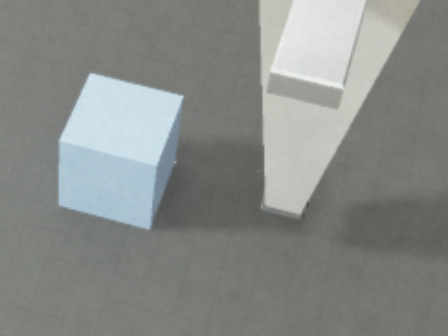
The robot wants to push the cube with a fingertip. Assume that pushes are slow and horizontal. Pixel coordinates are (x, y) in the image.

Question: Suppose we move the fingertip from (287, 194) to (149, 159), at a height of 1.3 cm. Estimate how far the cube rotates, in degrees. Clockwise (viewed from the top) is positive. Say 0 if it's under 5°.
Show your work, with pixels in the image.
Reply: In the image, it goes mostly left.
The center of mass is at (120, 151).
The push's line passes through the center of mass.
Pushing left, through the center of mass, slides it with almost no turn.
Answer: 0
